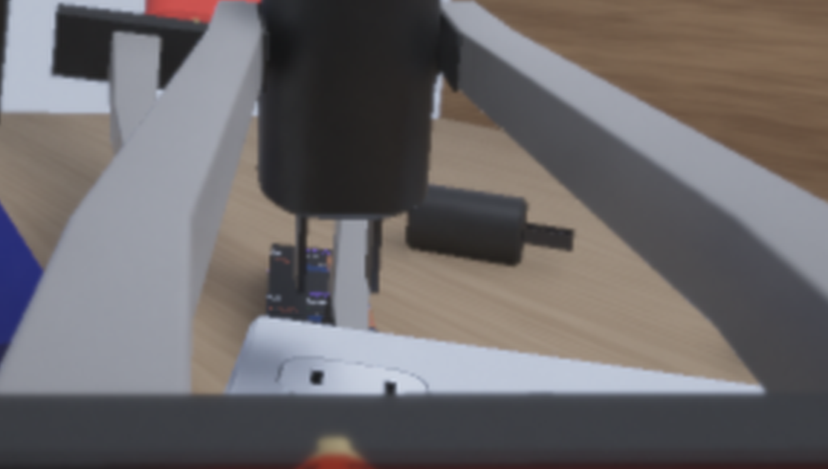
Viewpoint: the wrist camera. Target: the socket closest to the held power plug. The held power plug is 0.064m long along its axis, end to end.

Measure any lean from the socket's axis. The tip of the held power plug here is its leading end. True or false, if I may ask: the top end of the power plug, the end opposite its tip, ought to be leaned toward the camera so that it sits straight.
False
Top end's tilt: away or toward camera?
toward
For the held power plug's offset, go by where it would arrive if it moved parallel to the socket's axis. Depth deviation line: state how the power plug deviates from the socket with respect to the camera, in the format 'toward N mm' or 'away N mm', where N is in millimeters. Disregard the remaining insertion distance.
away 2.3 mm
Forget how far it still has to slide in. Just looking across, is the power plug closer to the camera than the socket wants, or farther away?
farther away
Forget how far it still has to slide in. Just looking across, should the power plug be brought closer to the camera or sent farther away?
closer
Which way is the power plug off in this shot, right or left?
It's off to the left.
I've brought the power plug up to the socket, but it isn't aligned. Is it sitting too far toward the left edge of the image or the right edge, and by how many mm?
The left edge, 4.7 mm
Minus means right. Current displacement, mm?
4.7 mm
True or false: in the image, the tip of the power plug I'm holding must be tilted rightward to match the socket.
False
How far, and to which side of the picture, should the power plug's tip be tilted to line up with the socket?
2.3° to the left
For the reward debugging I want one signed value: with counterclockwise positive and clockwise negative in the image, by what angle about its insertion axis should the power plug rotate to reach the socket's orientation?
-10.7°
